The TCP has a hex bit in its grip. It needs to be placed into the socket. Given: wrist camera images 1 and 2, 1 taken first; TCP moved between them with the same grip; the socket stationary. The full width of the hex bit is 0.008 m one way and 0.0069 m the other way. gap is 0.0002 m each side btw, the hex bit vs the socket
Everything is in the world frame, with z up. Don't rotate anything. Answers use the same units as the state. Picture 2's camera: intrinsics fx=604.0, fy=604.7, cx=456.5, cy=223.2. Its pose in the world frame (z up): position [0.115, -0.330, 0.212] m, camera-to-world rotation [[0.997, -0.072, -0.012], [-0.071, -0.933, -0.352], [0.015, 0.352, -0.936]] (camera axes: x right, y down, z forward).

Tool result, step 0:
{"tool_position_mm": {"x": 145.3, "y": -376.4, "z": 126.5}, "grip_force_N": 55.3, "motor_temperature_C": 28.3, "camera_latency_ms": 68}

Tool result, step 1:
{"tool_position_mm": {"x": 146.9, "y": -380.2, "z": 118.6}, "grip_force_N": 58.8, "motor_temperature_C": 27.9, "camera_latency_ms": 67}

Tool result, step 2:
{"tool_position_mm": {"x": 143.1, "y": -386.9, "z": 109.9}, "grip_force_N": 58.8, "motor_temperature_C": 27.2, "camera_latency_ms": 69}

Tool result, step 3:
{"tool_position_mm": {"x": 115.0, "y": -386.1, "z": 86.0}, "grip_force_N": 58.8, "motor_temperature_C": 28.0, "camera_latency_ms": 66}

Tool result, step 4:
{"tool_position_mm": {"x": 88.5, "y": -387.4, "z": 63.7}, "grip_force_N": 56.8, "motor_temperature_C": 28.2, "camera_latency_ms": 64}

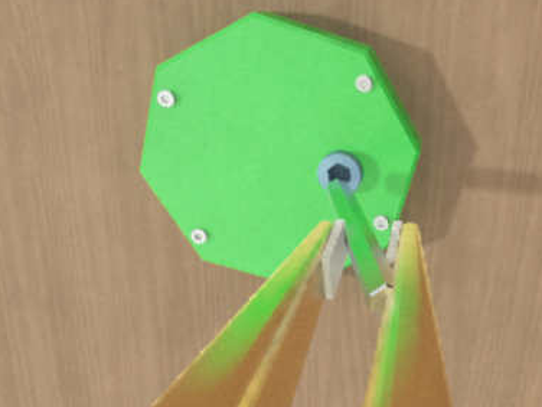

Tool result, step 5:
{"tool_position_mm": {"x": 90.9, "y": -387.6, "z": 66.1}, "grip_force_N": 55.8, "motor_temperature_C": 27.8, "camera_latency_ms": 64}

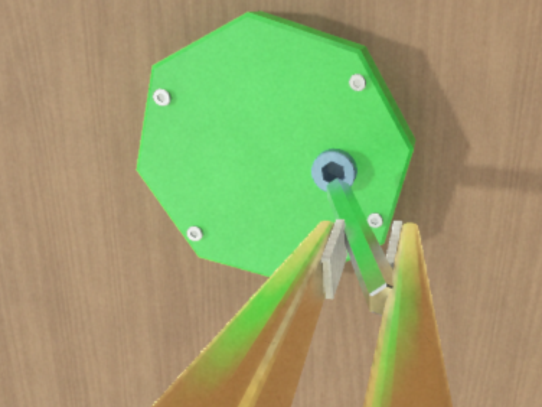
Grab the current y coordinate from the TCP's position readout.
-387.6 mm
